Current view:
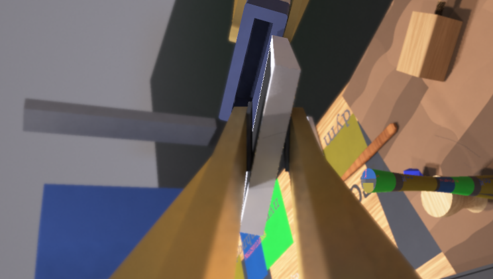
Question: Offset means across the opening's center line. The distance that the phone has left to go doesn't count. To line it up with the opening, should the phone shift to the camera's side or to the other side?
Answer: the camera's side
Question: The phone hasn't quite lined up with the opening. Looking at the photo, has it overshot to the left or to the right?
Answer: It has overshot to the right.
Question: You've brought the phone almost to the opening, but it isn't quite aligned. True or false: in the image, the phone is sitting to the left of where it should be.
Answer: False
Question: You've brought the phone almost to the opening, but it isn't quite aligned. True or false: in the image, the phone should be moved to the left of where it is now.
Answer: True
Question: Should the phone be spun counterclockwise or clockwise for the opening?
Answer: Clockwise
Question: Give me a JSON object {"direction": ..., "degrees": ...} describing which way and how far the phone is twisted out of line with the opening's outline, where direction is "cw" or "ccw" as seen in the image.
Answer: {"direction": "ccw", "degrees": 3.4}
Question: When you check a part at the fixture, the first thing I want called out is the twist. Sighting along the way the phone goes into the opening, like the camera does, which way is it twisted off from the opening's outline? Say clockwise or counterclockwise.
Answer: counterclockwise
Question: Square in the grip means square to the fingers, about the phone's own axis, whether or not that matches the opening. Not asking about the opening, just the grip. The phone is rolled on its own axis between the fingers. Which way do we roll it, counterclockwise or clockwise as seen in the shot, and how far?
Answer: Counterclockwise, 11.2°
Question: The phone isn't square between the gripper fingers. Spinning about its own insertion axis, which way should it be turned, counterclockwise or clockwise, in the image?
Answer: counterclockwise
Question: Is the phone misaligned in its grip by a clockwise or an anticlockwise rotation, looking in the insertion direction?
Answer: Clockwise
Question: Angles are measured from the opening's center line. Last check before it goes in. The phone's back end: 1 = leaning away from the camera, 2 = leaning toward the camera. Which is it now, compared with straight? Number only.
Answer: 2
